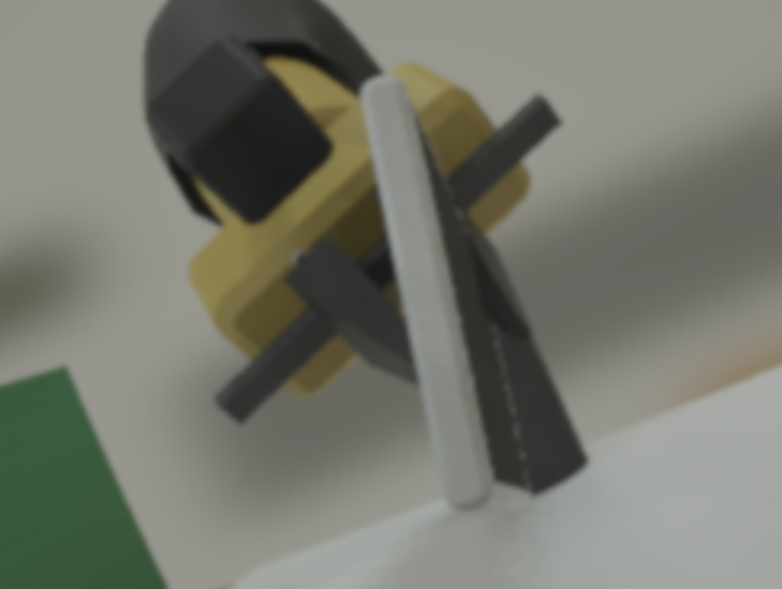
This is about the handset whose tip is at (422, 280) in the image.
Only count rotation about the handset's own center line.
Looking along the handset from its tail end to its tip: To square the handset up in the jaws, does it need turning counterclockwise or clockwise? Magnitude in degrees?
clockwise, 31°
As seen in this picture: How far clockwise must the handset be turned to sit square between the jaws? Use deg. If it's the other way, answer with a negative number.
-31
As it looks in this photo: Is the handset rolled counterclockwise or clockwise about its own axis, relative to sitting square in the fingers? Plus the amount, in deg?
clockwise, 31°
